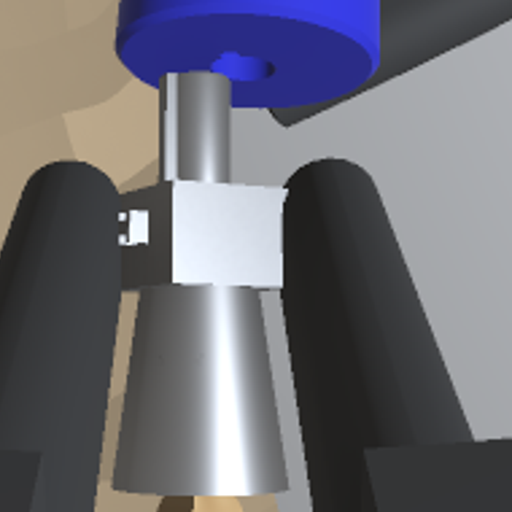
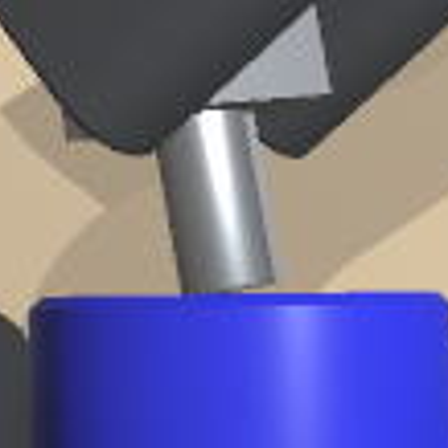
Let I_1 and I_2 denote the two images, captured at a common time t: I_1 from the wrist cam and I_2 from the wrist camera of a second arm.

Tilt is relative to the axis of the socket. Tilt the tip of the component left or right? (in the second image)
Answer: Left
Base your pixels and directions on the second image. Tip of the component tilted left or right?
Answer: Right
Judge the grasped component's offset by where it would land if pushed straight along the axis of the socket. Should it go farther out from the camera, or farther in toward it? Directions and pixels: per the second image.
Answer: Farther in toward the camera, 5.4 mm.
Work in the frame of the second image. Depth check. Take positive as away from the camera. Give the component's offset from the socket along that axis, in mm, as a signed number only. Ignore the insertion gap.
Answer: +5.4
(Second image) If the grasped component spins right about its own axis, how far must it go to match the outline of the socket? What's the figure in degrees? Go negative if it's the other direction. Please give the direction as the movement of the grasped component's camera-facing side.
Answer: -37
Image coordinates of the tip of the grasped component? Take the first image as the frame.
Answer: (199, 78)
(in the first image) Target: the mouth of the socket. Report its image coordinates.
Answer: (243, 68)
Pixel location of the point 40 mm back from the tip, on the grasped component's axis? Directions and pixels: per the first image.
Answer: (199, 431)
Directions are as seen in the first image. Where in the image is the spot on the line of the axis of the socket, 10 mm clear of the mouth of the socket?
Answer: (238, 152)
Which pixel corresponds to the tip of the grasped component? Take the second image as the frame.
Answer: (228, 291)
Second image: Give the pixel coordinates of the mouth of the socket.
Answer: (227, 298)
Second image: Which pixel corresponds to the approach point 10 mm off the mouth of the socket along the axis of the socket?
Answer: (225, 161)
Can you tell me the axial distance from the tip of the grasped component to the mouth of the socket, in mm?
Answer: 0.7 mm
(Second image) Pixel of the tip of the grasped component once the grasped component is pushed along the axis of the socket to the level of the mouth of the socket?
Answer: (228, 300)
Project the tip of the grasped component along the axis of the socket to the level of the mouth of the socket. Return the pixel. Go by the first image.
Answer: (199, 72)
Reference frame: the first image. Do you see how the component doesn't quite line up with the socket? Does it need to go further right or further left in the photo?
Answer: It needs to go further right.
